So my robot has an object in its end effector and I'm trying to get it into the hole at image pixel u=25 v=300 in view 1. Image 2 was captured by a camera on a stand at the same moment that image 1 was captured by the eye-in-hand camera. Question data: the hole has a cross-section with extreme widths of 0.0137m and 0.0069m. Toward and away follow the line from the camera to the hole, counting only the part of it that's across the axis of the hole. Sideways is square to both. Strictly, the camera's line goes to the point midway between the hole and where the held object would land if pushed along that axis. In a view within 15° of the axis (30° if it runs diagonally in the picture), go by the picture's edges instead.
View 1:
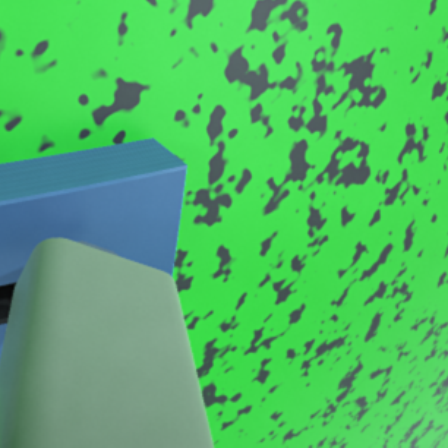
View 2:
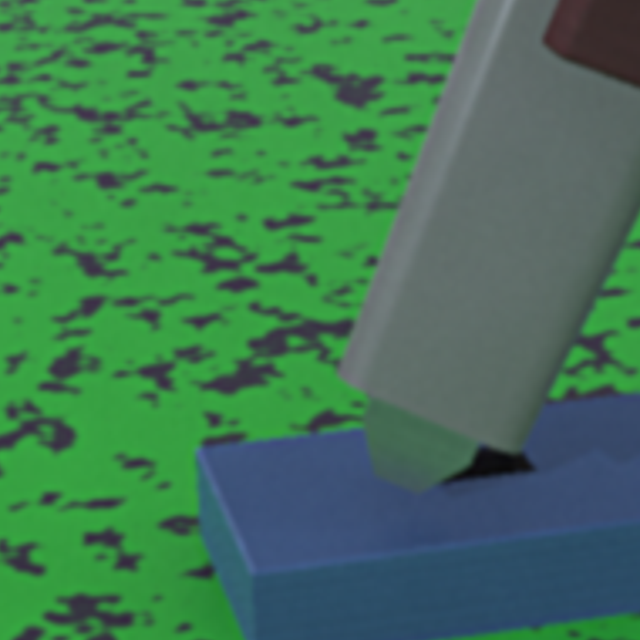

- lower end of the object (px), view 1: [94, 251]
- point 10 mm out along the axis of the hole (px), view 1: [50, 339]
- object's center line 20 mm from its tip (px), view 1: [95, 343]
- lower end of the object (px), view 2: [397, 482]
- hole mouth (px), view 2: [463, 464]
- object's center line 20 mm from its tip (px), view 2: [469, 316]
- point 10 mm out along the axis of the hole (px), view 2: [461, 383]
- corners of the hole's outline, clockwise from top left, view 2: [396, 460], [513, 445], [530, 469], [411, 485]
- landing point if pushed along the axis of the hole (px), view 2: [398, 510]
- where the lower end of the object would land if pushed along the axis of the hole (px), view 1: [84, 239]

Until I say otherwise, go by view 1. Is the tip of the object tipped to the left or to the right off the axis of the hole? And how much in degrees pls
23 deg right

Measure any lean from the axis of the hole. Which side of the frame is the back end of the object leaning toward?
Left

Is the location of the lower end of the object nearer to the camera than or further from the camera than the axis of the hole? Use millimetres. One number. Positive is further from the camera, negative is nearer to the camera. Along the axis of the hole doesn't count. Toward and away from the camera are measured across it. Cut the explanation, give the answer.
-3.3

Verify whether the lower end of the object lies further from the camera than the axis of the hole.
no

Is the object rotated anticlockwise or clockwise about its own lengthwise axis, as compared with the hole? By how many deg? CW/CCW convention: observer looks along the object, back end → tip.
20 deg clockwise

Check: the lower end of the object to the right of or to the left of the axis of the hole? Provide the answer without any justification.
right

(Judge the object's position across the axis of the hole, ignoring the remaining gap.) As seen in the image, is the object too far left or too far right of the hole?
Too far right
